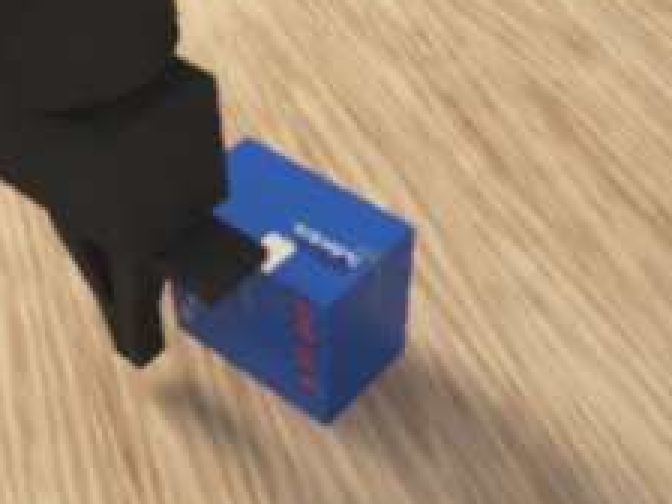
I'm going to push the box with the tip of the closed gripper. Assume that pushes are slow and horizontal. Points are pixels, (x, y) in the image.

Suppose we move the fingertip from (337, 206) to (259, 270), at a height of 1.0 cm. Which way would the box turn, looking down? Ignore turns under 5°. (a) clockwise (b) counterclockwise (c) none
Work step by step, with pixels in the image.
In the image, it goes mostly left.
The center of mass is at (287, 281). Projected to the push's height, it's at (289, 320).
The push's line passes above the center of mass.
Pushing left, above the center of mass, turns it counterclockwise.
Answer: b
